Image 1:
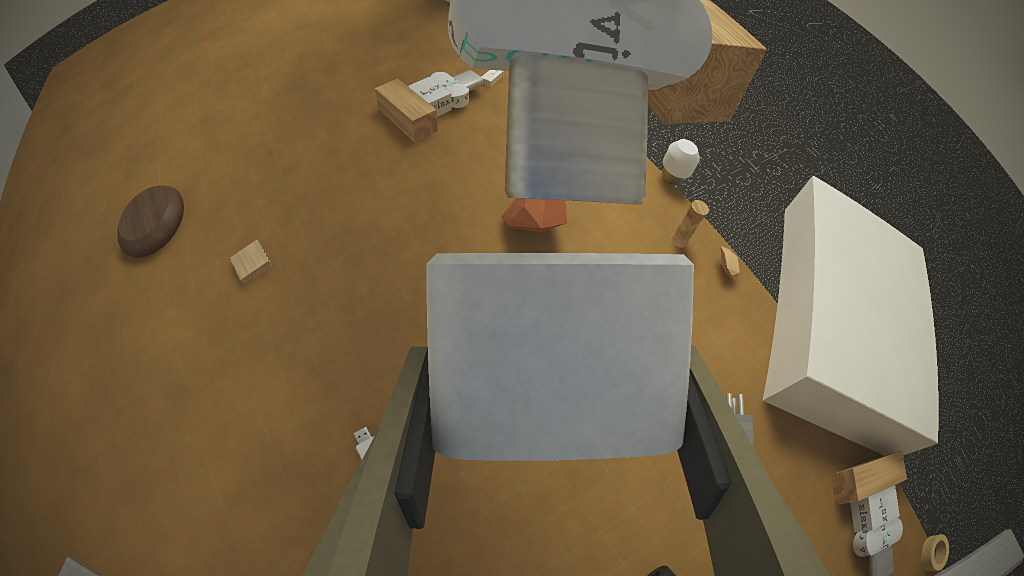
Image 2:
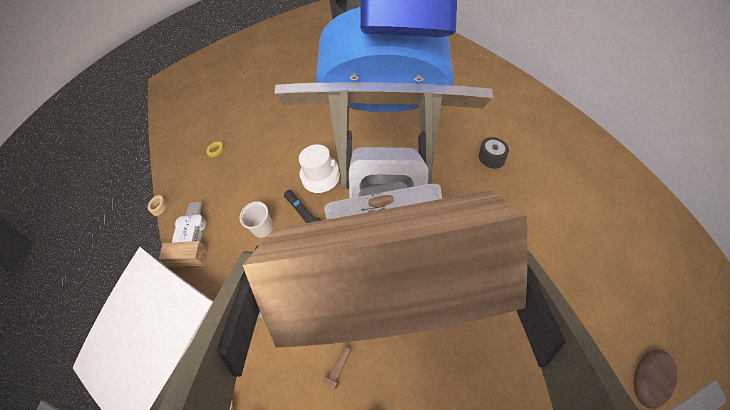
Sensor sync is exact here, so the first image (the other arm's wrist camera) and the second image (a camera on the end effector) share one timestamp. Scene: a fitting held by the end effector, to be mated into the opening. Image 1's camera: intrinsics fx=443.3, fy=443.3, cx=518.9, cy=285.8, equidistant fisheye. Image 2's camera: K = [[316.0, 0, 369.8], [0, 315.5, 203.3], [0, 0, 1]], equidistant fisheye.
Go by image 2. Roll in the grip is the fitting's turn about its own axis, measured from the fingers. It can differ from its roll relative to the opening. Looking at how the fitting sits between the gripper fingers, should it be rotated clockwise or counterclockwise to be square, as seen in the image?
Clockwise

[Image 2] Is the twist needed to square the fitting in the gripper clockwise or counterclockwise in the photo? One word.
clockwise

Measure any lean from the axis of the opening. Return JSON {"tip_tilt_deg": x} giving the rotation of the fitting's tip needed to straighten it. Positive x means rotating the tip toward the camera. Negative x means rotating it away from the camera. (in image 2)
{"tip_tilt_deg": 8}

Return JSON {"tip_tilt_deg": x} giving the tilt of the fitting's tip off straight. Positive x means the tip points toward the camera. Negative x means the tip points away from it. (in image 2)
{"tip_tilt_deg": -8}

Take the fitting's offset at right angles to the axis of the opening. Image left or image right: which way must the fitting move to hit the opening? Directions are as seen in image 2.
Image right

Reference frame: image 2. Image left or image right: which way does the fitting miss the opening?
Image left

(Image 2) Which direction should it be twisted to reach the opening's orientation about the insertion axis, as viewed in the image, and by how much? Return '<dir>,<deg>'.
clockwise,12
